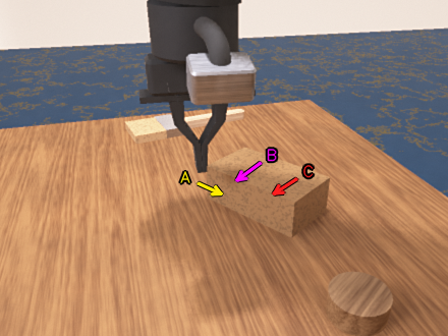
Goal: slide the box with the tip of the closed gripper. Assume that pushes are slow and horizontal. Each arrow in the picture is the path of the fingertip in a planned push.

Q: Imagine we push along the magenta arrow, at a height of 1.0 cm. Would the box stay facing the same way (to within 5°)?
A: No

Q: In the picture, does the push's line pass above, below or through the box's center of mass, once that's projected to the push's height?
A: Above it

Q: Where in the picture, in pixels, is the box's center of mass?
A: [266, 188]
